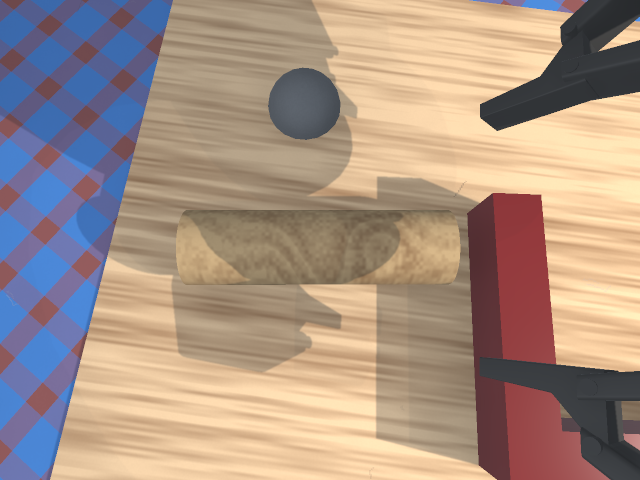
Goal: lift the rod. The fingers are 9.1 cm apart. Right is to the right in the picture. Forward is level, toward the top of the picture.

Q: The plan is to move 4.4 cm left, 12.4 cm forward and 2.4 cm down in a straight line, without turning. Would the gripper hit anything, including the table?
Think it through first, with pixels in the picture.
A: Path of the gripper's tip: (489, 233) to (360, 5)
Height above the table: 4.1 cm to 1.7 cm
After 4.0 cm, a finger hits the rod at (449, 261).
Answer: Yes.
